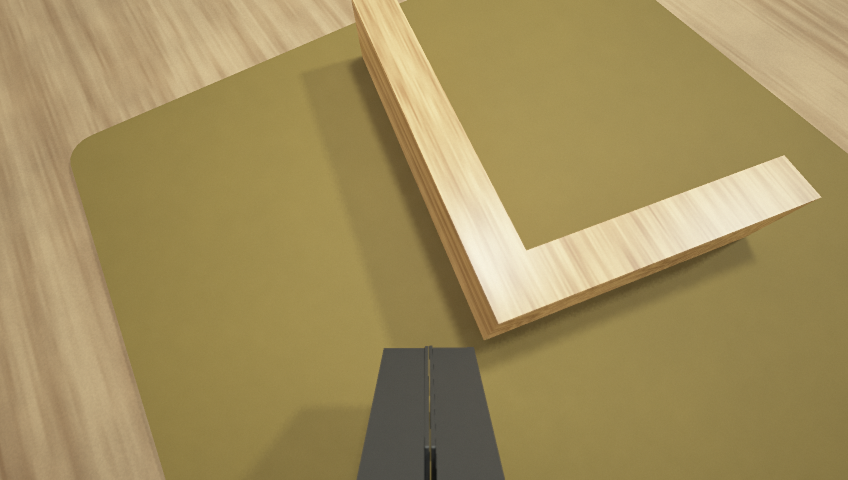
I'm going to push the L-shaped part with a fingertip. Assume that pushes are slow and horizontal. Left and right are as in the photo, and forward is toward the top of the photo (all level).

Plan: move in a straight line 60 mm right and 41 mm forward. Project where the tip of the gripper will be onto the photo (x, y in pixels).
(618, 236)

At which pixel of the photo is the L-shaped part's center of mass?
(511, 181)

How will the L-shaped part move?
It slides, and turns counterclockwise by about 25° (seen from above).
